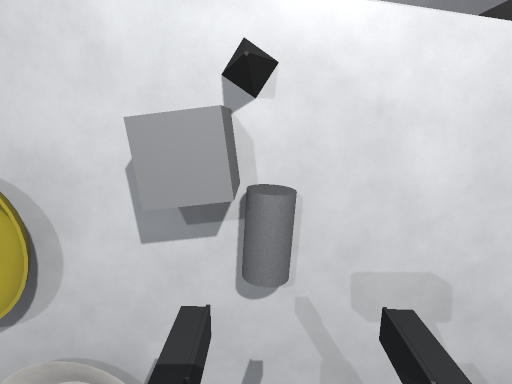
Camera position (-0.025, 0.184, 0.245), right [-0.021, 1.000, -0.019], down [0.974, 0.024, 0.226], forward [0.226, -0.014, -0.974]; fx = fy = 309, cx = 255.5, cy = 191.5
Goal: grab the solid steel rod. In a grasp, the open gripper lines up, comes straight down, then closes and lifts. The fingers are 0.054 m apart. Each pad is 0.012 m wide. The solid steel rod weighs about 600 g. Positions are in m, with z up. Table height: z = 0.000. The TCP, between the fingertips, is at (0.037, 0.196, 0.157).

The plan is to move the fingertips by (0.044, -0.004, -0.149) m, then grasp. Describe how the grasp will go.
It's held firmly, and lifts cleanly.

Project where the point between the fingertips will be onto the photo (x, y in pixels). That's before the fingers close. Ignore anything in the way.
(268, 253)

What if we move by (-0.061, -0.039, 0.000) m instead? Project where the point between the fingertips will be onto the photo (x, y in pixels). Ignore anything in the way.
(166, 125)

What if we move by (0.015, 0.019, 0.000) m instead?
(352, 363)
